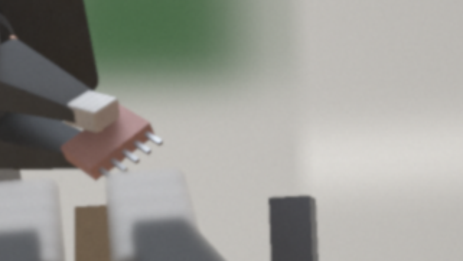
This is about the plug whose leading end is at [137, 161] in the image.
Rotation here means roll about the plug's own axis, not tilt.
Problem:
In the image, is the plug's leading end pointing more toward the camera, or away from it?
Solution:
Toward

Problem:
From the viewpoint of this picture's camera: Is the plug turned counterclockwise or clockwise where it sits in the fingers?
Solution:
Counterclockwise

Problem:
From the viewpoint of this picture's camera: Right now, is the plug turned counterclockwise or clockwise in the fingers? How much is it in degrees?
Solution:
Counterclockwise, 18 deg
